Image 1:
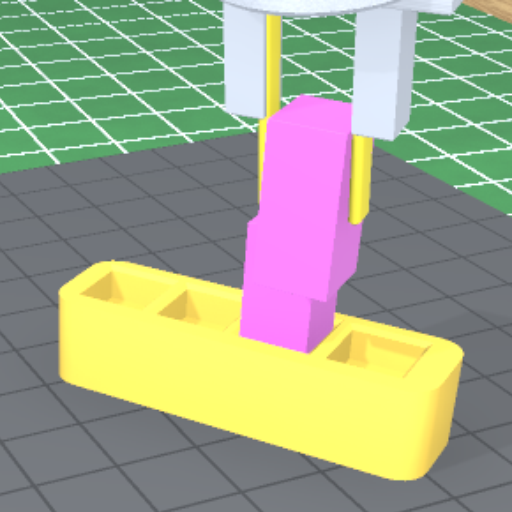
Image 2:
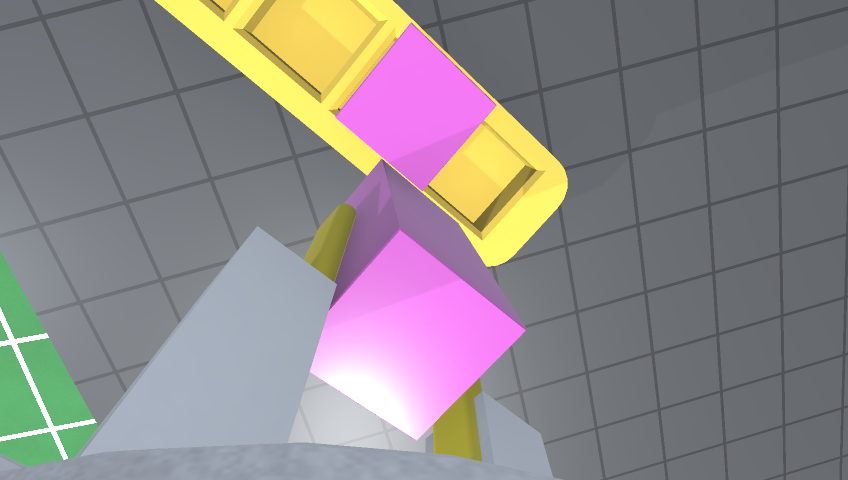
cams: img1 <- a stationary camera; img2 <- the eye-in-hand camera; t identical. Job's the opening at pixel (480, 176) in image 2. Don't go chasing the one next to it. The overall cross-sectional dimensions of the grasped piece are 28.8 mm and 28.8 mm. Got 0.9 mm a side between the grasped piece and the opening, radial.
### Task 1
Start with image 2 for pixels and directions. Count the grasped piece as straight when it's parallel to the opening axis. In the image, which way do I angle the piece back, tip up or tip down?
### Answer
Tip down
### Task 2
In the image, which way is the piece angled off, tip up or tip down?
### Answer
Tip up
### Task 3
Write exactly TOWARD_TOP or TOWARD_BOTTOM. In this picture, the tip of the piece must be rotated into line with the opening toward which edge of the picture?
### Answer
TOWARD_BOTTOM
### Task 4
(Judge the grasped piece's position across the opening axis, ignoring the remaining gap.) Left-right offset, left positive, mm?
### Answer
35.6 mm
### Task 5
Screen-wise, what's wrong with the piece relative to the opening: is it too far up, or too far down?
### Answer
It's too far down on the screen.
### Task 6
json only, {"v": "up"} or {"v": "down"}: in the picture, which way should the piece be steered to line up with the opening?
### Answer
{"v": "up"}
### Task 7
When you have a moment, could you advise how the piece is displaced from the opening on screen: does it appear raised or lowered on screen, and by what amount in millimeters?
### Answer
Lowered, 8.3 mm
